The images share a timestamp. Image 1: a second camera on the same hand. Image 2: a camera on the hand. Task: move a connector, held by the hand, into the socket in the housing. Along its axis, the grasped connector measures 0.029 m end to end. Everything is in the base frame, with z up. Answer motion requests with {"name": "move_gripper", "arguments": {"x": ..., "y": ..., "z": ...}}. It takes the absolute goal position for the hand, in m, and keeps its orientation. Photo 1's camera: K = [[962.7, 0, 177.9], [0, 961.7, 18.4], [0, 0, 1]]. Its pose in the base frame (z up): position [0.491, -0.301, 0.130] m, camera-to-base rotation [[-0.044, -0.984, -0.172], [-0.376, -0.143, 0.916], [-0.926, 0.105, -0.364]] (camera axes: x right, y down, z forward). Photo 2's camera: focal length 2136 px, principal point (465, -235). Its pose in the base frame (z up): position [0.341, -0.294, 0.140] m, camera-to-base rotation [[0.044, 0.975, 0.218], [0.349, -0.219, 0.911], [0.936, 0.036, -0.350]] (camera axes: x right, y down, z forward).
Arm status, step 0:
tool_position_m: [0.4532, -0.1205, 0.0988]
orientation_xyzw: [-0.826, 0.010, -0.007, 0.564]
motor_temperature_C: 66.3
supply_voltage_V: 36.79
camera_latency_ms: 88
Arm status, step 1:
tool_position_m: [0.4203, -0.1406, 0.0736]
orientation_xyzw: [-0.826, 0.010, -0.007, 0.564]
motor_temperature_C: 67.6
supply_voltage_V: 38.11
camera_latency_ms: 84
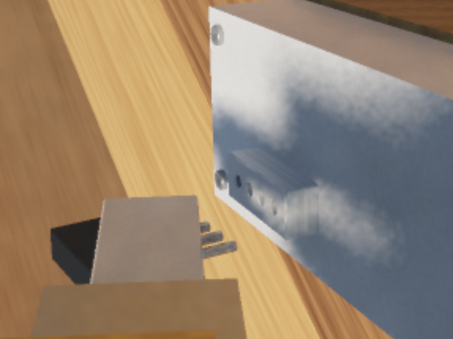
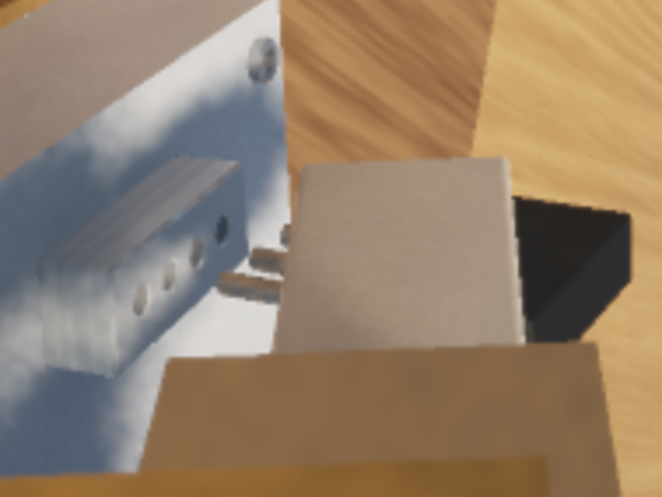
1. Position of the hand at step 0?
[0.4532, -0.1205, 0.0988]
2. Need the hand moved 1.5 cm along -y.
{"name": "move_gripper", "arguments": {"x": 0.4203, "y": -0.1556, "z": 0.0736}}
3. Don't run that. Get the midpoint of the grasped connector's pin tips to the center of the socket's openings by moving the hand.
{"name": "move_gripper", "arguments": {"x": 0.4247, "y": -0.1374, "z": 0.0634}}
